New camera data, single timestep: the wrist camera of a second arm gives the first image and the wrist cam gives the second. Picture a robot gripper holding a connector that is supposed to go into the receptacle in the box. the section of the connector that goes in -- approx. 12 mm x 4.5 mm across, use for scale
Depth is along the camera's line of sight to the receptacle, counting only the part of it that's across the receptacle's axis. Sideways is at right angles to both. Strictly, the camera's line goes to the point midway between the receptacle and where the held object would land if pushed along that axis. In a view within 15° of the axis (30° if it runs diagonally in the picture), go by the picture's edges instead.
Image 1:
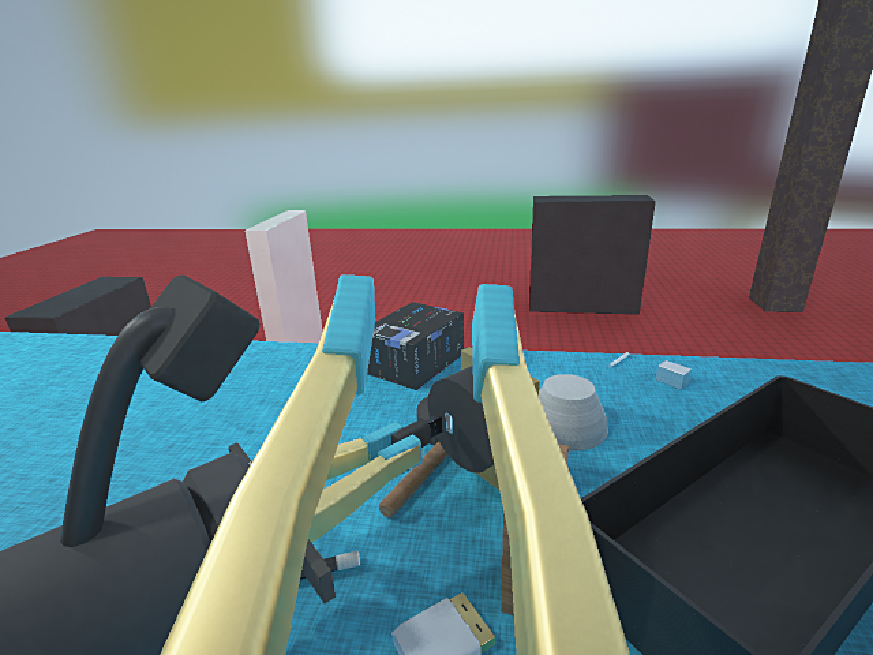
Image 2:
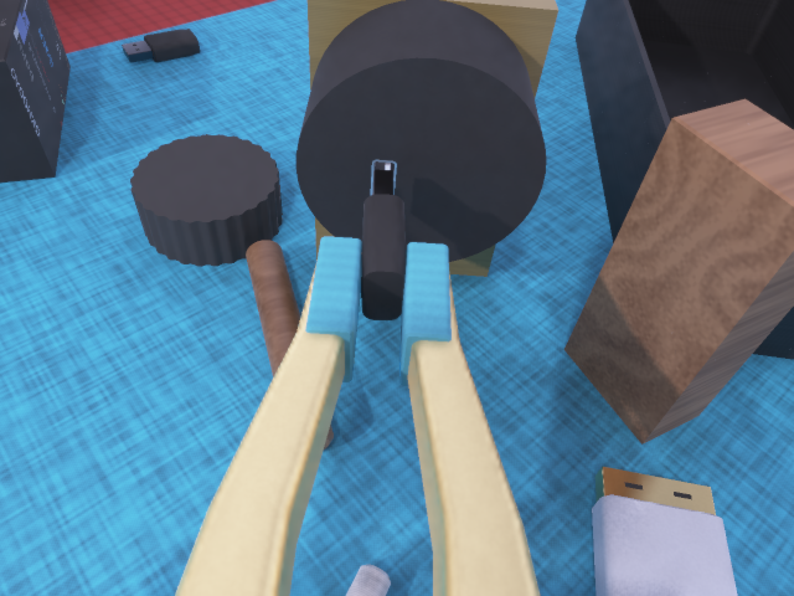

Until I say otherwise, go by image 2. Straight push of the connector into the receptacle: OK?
No. Swing the connector's rear end 2.6° left, pivoting on its tip. Move the connector 4 mm away from the camera. Then slide it straight in.
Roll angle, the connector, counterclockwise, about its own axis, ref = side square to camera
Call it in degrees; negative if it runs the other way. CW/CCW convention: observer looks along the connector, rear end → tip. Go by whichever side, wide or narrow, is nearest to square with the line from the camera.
-2.6
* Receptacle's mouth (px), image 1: [448, 423]
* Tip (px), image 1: [439, 422]
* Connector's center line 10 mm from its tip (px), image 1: [428, 429]
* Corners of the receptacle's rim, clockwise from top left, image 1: [446, 413], [451, 416], [451, 432], [446, 429]
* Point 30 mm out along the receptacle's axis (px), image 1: [412, 441]
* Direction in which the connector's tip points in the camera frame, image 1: [0.75, -0.30, 0.59]
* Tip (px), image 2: [383, 189]
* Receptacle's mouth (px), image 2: [383, 182]
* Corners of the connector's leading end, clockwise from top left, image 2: [374, 168], [393, 169], [390, 208], [373, 207]
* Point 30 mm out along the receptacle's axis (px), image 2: [377, 263]
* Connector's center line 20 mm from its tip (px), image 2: [383, 244]
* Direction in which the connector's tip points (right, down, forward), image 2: [-0.01, -0.75, 0.66]
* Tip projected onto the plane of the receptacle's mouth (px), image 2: [384, 170]
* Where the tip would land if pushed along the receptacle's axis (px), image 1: [448, 418]
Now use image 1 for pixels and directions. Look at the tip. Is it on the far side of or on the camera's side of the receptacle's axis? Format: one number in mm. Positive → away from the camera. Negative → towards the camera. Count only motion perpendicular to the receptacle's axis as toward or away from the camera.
-3
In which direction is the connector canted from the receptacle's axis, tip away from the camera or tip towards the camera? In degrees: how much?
1.8° away
